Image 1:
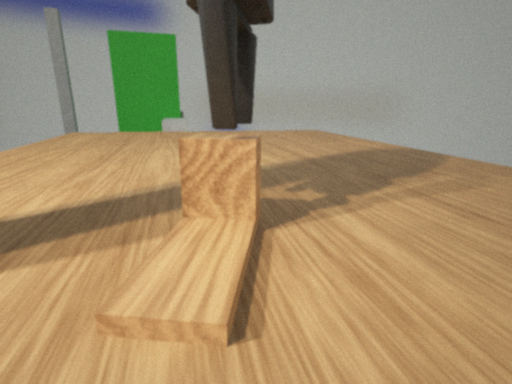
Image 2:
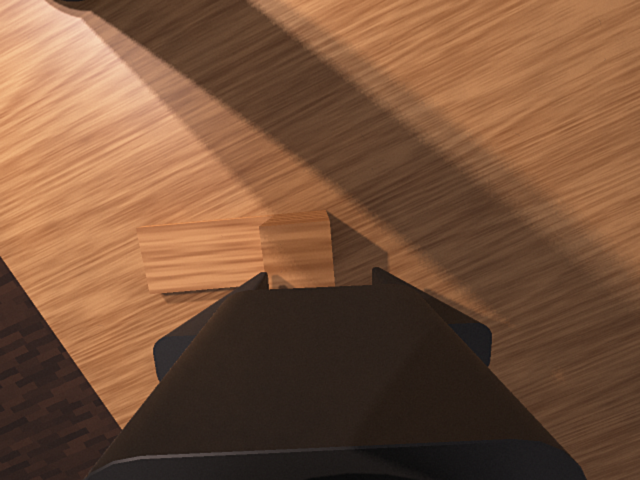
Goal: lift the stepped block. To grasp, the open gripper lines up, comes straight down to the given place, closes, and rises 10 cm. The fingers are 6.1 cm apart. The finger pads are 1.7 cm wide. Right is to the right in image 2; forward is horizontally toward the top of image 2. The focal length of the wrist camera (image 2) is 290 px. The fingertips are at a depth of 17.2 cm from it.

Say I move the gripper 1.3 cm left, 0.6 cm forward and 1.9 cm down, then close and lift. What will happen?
It's held firmly, and lifts cleanly.

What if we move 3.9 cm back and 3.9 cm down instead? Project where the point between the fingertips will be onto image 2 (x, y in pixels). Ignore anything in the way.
(319, 315)

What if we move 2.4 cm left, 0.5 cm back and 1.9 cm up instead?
(275, 305)

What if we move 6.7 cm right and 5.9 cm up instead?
(491, 332)

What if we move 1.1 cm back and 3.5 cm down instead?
(319, 282)

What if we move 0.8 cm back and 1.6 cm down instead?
(320, 286)

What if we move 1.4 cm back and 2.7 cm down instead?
(319, 289)

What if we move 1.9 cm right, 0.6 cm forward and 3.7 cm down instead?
(345, 257)

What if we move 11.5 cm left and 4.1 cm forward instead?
(115, 213)
